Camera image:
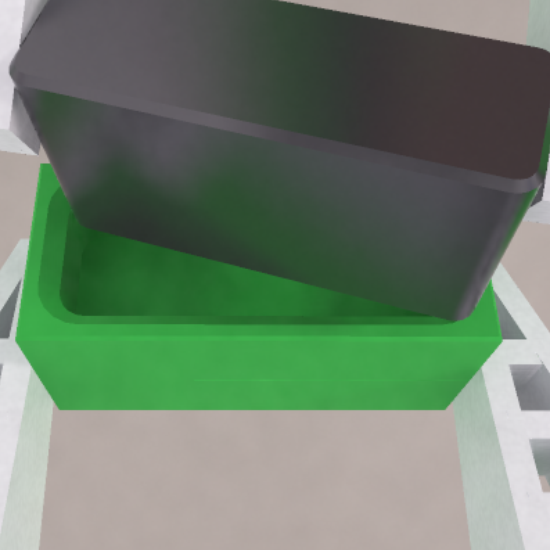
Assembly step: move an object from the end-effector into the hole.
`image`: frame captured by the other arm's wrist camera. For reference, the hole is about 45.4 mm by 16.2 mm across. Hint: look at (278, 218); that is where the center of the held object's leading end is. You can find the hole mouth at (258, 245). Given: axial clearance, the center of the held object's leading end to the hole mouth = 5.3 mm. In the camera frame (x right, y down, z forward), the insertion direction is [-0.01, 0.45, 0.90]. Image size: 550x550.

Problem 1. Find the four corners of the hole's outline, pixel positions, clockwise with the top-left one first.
(67, 186), (445, 188), (464, 308), (53, 307)

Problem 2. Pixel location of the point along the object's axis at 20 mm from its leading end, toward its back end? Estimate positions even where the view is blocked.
(278, 86)

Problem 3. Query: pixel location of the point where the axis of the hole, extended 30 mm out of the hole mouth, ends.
(273, 45)

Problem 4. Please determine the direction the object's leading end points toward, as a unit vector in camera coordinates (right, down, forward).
[0.06, 0.44, 0.89]

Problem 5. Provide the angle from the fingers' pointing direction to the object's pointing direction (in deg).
68°

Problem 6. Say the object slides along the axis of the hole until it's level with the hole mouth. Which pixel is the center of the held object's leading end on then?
(275, 243)

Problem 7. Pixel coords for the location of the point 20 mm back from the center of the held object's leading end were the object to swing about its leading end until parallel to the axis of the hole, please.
(294, 86)

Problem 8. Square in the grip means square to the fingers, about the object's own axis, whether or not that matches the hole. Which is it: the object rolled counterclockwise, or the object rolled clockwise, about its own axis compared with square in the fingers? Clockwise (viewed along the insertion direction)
clockwise

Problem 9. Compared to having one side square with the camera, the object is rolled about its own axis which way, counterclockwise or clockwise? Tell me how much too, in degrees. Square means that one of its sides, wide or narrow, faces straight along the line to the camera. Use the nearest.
clockwise, 17°

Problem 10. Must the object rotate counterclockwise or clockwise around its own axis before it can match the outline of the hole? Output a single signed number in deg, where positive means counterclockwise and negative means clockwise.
18

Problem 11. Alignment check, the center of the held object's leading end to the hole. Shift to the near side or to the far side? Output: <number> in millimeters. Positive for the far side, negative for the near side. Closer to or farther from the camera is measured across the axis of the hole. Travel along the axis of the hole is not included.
-0.4

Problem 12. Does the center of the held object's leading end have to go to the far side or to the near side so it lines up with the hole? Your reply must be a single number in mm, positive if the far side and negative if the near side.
-0.4

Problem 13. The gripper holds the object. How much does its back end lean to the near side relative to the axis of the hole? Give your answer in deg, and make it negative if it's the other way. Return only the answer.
0
